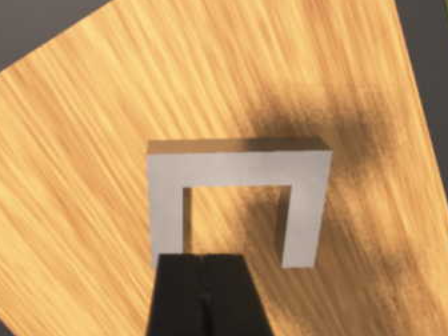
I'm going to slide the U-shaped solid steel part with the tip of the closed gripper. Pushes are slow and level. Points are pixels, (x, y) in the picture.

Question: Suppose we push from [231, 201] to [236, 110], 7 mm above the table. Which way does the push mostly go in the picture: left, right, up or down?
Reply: up

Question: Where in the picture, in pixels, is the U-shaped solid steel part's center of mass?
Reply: [233, 193]

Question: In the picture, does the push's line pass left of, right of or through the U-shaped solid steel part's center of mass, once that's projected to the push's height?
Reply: Through it

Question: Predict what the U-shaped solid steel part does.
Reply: It slides along with almost no turn.
